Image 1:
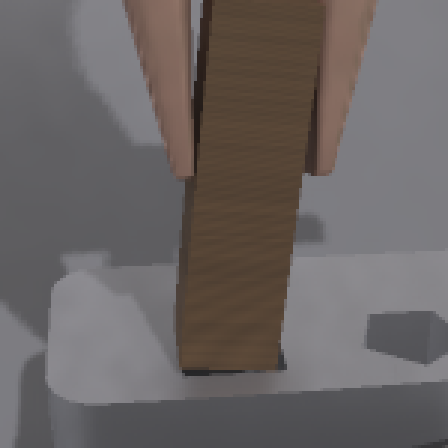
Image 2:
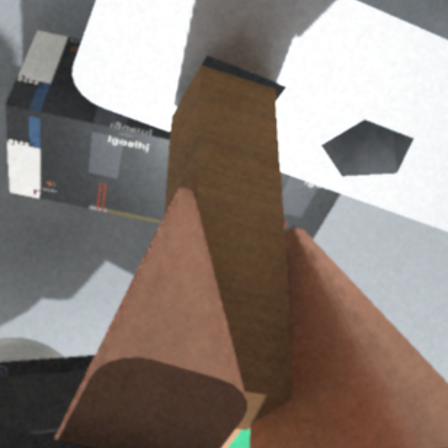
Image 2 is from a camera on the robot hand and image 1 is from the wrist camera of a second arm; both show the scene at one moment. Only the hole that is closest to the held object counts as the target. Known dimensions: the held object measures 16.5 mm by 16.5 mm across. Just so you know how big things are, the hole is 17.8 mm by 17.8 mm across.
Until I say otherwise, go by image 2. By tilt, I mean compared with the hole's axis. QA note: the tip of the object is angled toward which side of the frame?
Left
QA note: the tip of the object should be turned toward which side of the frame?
Right
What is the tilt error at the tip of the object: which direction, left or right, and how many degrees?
Left, 5°
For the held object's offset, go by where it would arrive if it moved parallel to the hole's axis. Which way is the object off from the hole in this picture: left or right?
left
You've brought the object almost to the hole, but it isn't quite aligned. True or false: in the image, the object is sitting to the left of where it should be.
True
